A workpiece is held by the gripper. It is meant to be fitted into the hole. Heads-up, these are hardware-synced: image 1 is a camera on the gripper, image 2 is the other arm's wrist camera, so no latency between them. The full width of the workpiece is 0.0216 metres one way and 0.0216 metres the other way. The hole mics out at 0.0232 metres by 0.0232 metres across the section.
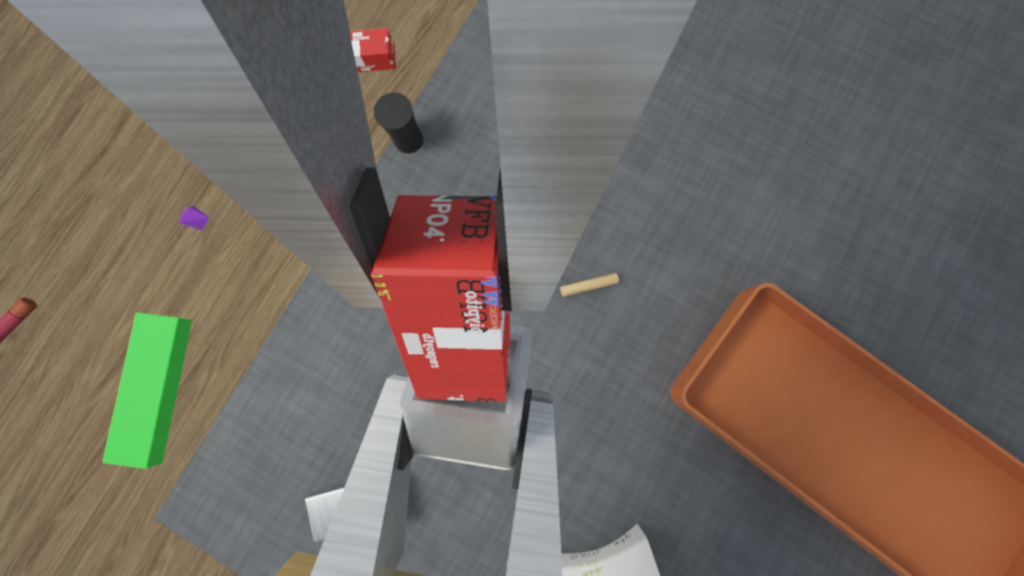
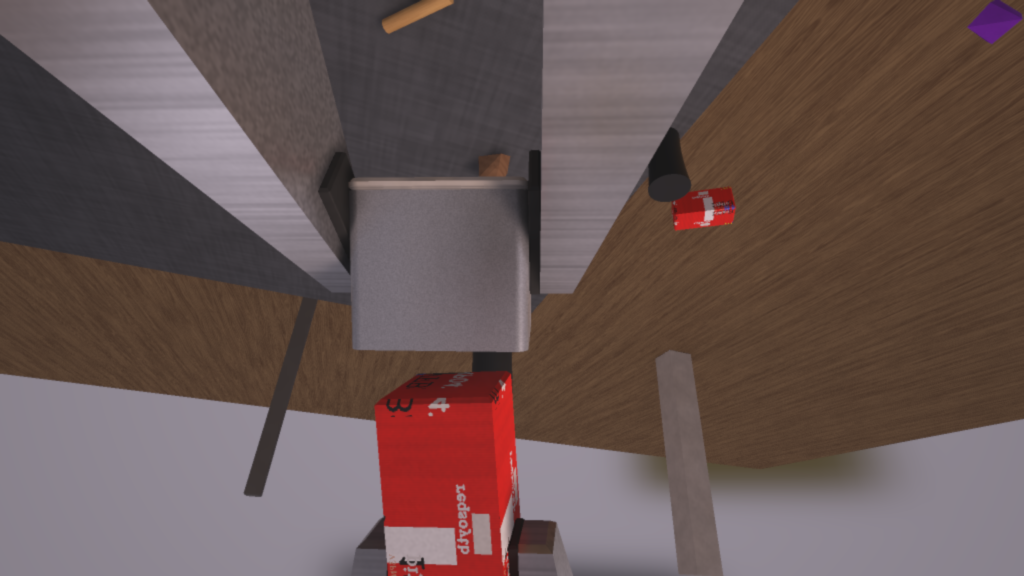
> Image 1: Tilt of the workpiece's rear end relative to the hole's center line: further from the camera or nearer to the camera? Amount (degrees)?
0°

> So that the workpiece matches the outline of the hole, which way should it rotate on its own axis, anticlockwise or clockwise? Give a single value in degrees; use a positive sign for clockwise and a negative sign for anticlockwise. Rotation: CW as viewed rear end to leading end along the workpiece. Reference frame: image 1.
6

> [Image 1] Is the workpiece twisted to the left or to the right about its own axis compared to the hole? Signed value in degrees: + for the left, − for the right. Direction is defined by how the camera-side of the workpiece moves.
-6

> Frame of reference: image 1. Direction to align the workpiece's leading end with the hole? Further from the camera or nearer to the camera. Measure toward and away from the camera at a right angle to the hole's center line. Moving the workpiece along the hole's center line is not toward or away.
Further

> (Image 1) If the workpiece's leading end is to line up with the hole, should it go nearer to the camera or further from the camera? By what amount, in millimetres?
5 mm further

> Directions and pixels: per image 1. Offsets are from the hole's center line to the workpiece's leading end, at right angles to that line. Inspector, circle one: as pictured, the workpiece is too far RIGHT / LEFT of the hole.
Left
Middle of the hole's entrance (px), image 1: (470, 365)
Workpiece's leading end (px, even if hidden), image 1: (466, 363)
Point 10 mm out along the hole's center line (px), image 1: (469, 344)
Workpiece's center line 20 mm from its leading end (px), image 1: (457, 315)
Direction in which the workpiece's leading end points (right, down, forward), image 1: [0.03, 0.65, 0.76]
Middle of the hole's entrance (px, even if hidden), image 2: (453, 335)
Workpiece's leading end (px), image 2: (448, 383)
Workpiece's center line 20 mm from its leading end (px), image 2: (456, 482)
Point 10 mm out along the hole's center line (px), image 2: (453, 382)
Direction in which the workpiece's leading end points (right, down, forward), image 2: [-0.07, -1.00, -0.05]
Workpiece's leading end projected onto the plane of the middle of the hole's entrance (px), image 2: (448, 339)
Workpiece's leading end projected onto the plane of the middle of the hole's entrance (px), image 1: (467, 381)

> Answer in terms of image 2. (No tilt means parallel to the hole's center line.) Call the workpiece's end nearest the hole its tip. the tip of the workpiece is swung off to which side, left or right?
left
